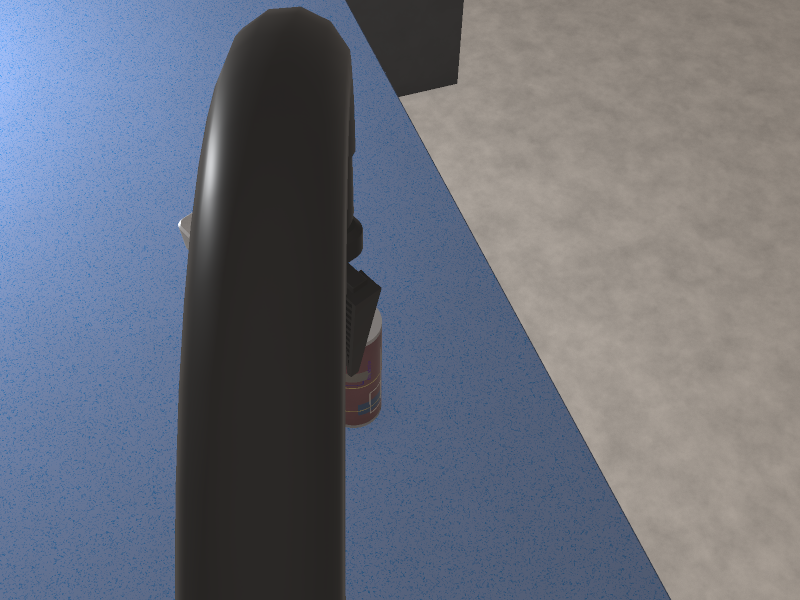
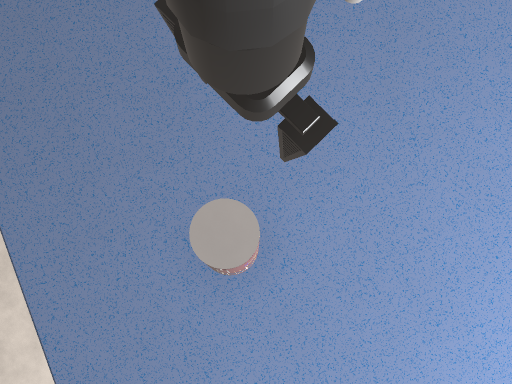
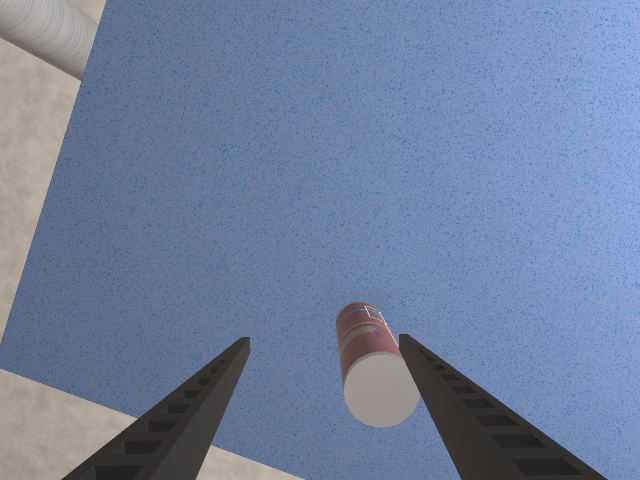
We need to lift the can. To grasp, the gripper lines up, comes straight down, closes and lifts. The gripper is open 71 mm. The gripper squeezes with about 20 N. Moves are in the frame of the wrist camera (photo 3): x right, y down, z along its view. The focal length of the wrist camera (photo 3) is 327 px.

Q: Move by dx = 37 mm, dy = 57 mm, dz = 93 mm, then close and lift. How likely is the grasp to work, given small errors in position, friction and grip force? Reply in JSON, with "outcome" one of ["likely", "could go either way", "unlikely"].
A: {"outcome": "likely"}

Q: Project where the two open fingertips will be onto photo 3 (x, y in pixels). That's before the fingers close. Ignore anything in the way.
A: [324, 380] and [418, 378]

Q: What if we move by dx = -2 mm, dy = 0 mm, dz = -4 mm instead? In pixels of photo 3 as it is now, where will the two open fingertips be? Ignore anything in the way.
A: [244, 347] and [397, 344]

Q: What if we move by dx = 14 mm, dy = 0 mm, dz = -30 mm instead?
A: [270, 369] and [454, 366]

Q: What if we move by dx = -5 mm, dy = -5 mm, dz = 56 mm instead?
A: [260, 309] and [370, 307]

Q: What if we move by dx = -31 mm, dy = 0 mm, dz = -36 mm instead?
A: [144, 376] and [338, 373]

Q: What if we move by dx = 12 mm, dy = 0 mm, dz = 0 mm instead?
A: [276, 344] and [425, 342]

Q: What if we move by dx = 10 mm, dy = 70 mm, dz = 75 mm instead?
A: [286, 410] and [387, 408]

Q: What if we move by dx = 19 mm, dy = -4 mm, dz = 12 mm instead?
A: [291, 328] and [430, 326]

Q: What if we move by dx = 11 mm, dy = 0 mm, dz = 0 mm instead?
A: [273, 345] and [423, 342]
